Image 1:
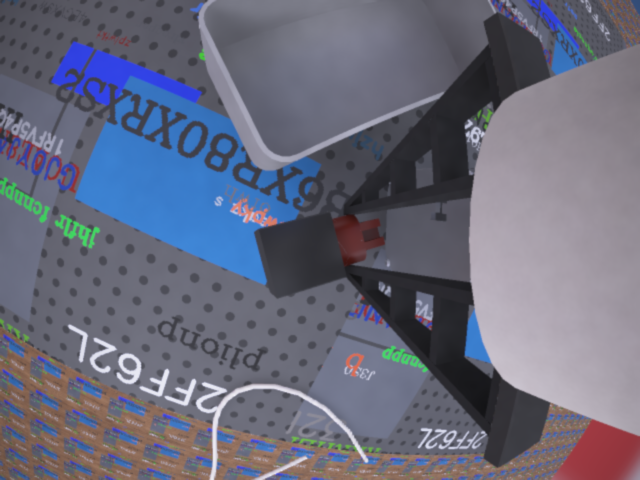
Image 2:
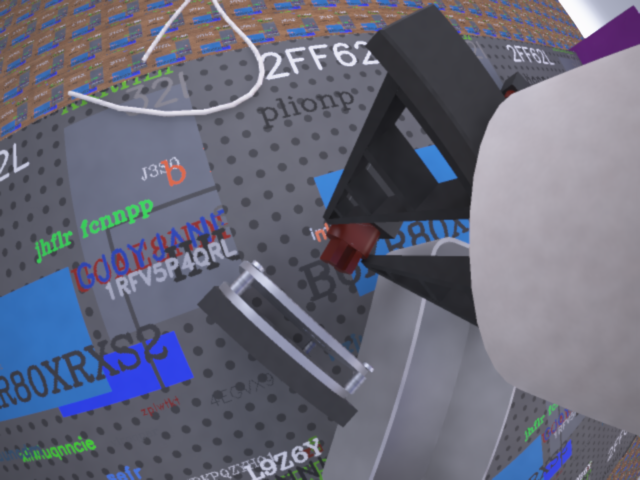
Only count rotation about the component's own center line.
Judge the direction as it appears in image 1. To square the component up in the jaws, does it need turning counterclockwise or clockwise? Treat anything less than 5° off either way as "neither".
neither
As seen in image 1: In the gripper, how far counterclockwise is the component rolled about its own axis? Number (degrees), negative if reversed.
2
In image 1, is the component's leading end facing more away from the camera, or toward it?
away
